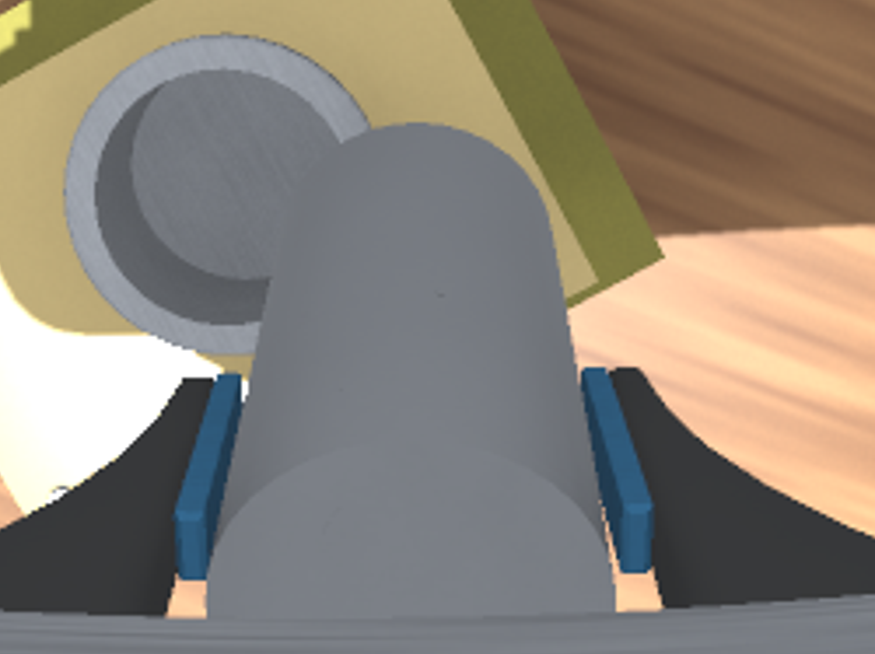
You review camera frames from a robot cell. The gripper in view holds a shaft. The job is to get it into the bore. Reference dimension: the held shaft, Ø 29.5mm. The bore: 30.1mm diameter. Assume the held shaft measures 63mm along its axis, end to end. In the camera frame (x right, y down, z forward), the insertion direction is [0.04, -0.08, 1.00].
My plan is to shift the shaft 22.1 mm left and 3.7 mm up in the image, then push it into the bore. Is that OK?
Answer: No. Swing the shaft's back end 13° up in the image, pivoting on its tip. Then make that move, and guide it straight in.
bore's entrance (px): [222, 199]
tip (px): [416, 250]
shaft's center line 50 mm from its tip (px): [412, 513]
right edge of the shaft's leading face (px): [552, 251]
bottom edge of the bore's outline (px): [224, 325]
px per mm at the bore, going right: 8.6
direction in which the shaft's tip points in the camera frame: [0.05, -0.30, 0.95]
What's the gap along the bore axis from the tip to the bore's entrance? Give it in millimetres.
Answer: Can't tell exactly when looking along the axis: about 5 to 24 mm. A look from the side would settle it.
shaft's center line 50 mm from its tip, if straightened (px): [422, 381]
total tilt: 13°
